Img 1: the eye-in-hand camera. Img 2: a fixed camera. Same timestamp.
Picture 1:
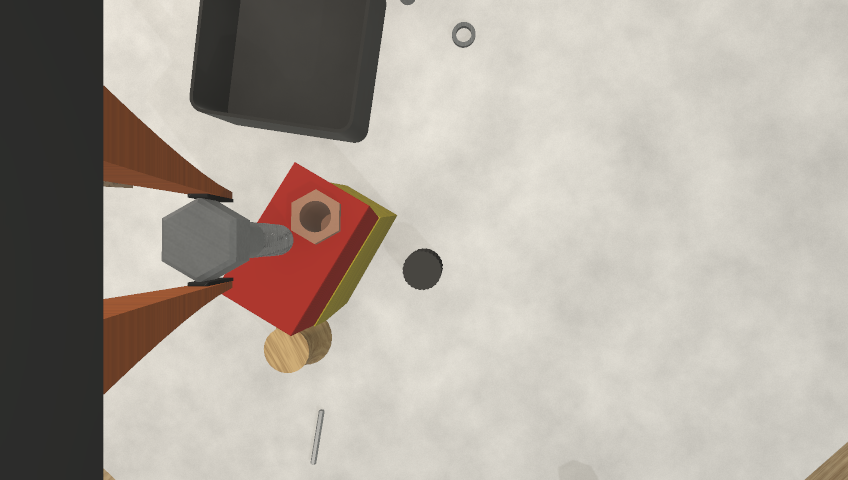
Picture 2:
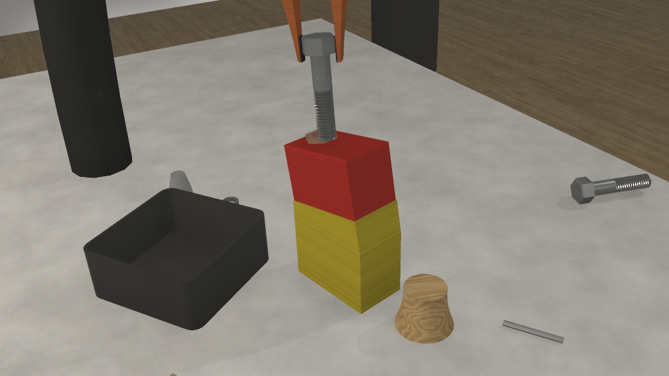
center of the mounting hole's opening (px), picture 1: x=315, y=216
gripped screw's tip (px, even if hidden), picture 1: x=278, y=240
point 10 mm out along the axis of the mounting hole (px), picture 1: x=310, y=214
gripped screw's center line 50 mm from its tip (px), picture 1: x=239, y=240
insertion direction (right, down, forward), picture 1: [0.00, 0.07, 1.00]
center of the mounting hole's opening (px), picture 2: x=320, y=133
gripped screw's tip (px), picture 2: x=327, y=138
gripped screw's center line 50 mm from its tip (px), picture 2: x=322, y=79
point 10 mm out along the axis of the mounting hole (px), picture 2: x=318, y=122
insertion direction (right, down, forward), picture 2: [0.15, 0.91, 0.38]
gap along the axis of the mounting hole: 1.9 mm
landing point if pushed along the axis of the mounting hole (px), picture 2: x=327, y=140
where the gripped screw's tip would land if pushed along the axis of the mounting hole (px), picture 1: x=280, y=240
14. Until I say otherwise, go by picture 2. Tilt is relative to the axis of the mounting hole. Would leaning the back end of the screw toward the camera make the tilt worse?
Yes
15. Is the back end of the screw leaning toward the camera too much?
Yes
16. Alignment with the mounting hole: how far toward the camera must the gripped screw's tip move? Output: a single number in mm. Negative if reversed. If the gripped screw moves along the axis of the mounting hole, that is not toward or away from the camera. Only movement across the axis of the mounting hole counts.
-21.5
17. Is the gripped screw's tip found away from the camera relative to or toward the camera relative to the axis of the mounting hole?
toward
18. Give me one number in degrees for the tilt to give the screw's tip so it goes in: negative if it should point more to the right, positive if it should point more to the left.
-3.9°
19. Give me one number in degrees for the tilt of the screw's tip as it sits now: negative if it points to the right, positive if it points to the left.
+3.9°
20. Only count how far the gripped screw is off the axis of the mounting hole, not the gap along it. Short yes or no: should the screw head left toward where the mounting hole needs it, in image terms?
Yes
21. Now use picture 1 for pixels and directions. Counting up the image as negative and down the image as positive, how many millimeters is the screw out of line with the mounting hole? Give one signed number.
+17.9 mm
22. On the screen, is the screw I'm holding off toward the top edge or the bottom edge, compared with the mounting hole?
bottom
